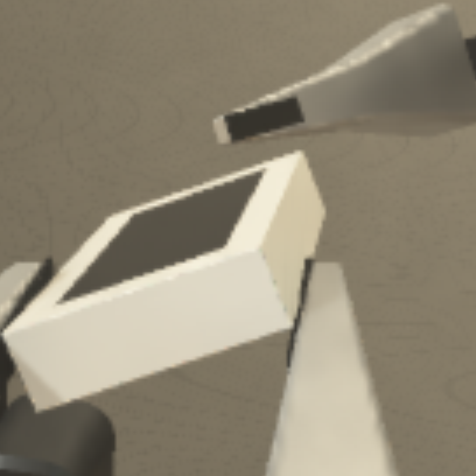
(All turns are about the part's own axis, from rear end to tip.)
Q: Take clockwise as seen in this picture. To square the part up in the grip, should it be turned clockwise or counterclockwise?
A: clockwise
